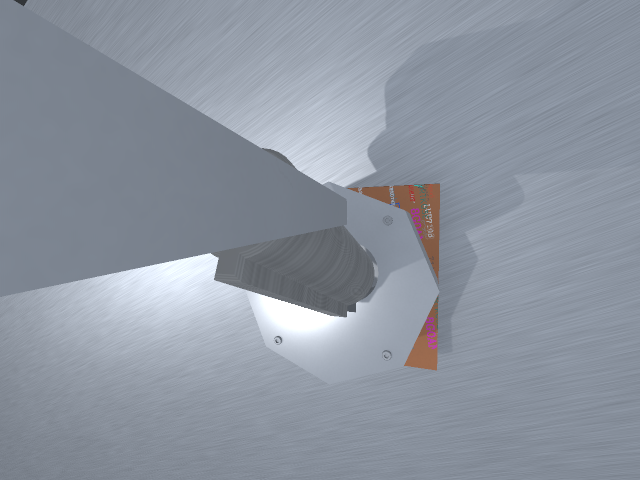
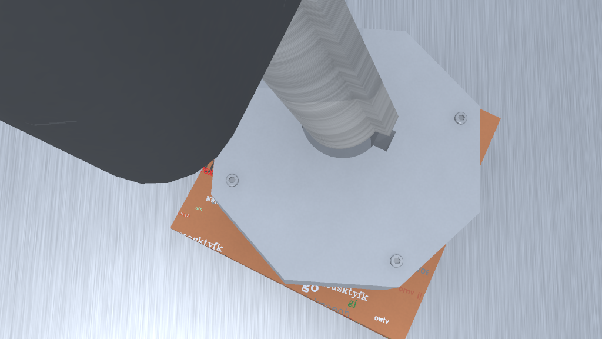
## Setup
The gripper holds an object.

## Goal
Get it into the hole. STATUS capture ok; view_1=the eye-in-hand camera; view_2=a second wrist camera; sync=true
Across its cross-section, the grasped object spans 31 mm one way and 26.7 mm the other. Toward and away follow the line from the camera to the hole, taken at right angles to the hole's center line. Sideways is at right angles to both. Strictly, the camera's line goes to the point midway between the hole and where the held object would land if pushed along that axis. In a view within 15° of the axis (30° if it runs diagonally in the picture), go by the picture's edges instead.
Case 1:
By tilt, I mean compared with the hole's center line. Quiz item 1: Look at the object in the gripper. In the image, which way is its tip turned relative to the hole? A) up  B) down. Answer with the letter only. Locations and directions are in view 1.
B
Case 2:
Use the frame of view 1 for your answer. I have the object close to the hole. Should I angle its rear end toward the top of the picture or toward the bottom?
Bottom
